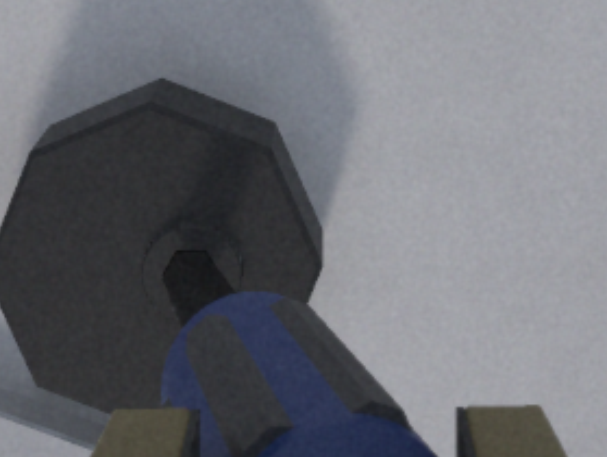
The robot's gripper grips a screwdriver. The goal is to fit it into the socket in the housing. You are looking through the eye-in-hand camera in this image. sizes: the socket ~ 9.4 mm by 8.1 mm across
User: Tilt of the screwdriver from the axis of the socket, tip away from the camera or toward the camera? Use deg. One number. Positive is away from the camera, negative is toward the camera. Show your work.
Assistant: Tip at (189, 276)
50 mm back along its center line: (242, 369)
If it were straight, that would be at (143, 453)
The difference has a component of 95.2 px toward the camera
At about 8.39 px/mm, that's 95.2 / 8.39 = 11.3 mm
Its tail end leans asin(11.3 / 50) = 13° that way, so its tip points away from the camera
Final answer: 13
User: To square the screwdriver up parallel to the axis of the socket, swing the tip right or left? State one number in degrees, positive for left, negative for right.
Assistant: -10
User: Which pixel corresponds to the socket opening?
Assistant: (191, 275)
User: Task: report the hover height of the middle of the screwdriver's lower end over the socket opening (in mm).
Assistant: 2.5 mm
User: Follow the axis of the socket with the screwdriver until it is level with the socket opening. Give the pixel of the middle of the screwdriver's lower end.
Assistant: (191, 270)
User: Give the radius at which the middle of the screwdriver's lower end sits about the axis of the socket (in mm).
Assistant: 0.8 mm
